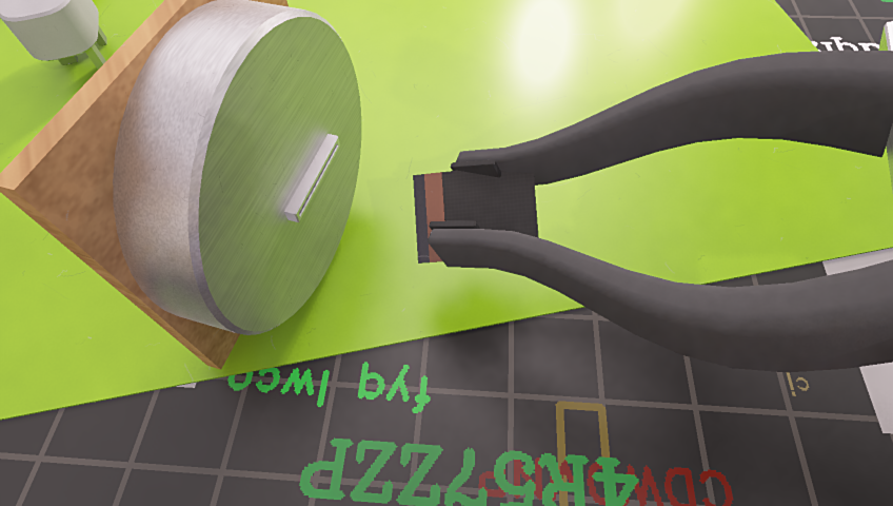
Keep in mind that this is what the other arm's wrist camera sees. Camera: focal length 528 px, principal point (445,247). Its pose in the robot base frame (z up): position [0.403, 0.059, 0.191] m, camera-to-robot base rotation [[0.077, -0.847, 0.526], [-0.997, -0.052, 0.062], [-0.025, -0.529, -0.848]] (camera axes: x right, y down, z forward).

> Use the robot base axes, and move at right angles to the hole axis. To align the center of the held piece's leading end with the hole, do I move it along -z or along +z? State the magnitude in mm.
+z, 11 mm
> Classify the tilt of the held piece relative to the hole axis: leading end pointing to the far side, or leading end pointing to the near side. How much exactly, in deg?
Far side, 1 deg
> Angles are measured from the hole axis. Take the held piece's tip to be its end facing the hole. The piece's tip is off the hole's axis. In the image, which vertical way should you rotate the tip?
Up
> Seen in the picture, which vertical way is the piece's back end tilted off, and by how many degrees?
Up, 18°
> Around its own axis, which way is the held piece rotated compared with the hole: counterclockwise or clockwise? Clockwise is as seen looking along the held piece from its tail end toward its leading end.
Counterclockwise
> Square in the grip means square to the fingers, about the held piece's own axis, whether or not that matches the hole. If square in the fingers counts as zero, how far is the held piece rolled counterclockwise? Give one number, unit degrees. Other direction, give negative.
28
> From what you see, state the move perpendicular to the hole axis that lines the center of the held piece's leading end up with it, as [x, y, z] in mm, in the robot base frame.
[0.0, 0.0, 11.1]
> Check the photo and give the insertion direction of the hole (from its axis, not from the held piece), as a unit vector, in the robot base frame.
[0.21, 0.98, 0.00]
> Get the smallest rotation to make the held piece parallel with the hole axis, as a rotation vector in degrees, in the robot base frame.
[11, -2, -14]
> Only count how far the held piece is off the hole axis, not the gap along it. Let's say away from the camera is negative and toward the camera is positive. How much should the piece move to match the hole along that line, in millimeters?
+9 mm
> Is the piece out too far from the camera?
Yes
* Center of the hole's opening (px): (319,177)
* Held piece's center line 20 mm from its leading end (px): (474,213)
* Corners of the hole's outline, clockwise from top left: (337,143), (337,145), (300,215), (299,212)
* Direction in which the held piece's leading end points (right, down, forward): [-0.98, 0.08, 0.20]
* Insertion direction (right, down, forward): [-0.96, -0.23, 0.17]
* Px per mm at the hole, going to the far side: 1.3
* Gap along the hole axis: 32 mm
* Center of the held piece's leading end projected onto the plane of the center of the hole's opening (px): (326,198)
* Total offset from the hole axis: 11 mm
